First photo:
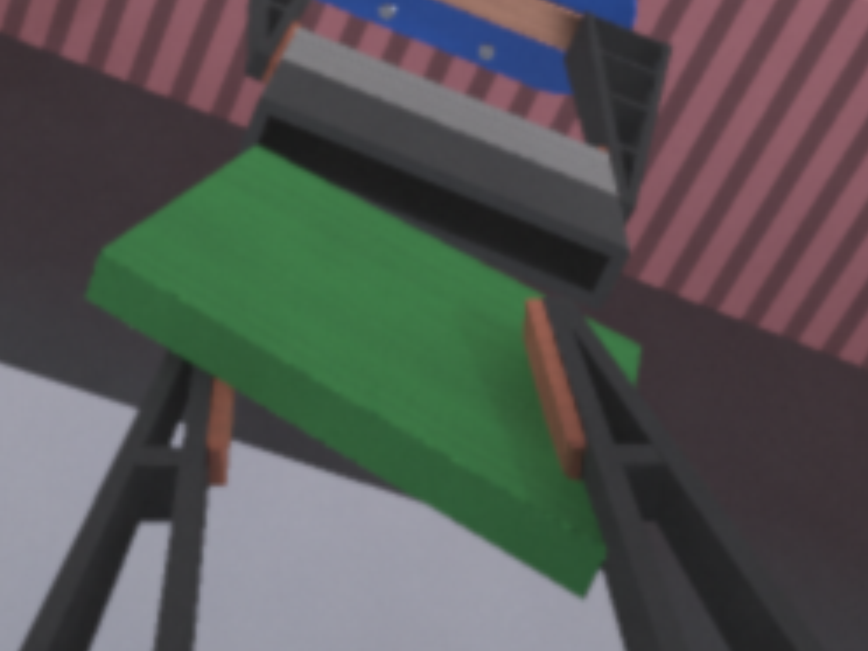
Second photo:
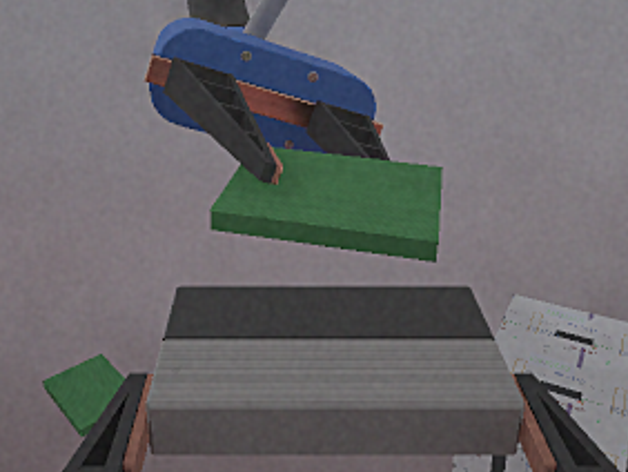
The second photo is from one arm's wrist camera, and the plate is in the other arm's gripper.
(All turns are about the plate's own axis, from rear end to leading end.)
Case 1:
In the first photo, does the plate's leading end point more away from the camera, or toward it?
away
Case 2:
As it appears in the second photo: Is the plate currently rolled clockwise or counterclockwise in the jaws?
counterclockwise
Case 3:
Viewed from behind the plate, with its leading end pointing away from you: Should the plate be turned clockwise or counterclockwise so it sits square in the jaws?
counterclockwise
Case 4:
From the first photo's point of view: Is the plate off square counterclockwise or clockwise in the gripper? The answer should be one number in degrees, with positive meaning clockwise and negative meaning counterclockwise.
21
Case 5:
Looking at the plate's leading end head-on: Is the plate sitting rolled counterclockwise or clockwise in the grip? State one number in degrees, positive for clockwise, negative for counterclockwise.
-21
